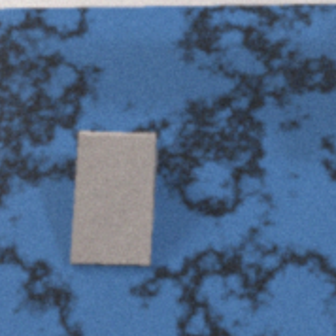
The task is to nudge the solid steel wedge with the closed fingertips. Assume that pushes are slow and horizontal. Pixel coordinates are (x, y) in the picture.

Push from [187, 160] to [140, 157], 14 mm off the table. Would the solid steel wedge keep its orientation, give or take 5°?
No.

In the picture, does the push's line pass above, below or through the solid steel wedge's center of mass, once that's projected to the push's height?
Above it

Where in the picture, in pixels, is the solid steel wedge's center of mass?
[116, 186]

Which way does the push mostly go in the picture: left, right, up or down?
left
